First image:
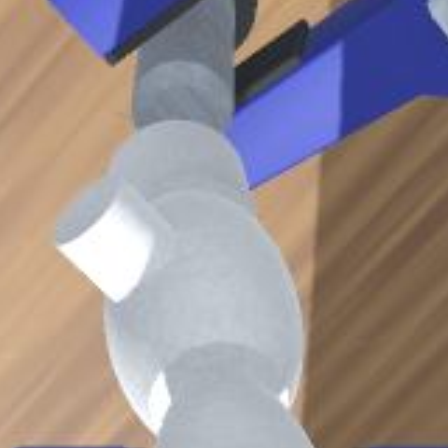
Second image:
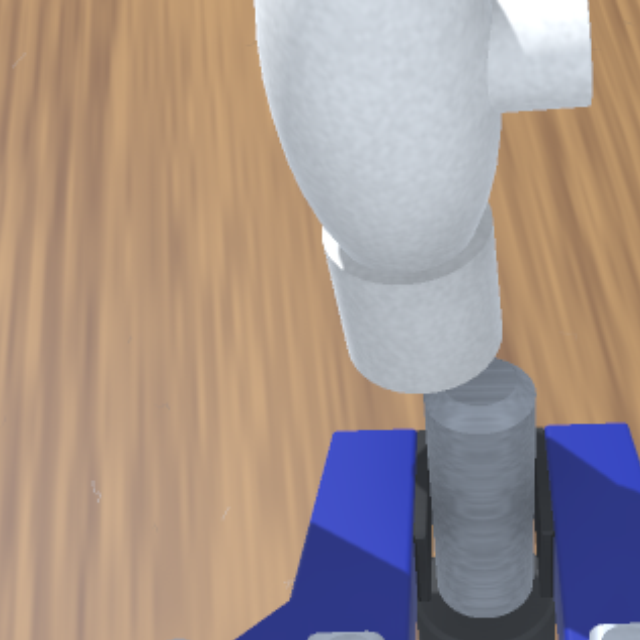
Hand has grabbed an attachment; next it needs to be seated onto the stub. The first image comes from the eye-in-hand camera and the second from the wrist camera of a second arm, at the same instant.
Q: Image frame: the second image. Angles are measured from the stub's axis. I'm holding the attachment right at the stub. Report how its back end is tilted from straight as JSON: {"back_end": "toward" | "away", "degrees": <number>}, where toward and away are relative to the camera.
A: {"back_end": "toward", "degrees": 6}
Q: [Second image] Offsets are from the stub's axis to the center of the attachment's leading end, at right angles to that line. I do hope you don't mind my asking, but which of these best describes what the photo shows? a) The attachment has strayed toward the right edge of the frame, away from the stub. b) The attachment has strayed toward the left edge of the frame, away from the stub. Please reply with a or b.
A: b
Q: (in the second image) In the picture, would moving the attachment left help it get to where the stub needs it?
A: No
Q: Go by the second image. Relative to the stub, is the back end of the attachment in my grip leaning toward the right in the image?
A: No
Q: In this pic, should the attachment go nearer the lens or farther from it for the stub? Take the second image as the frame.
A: Nearer
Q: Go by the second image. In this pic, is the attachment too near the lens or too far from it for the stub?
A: Too far
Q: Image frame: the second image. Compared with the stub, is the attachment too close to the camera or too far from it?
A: Too far
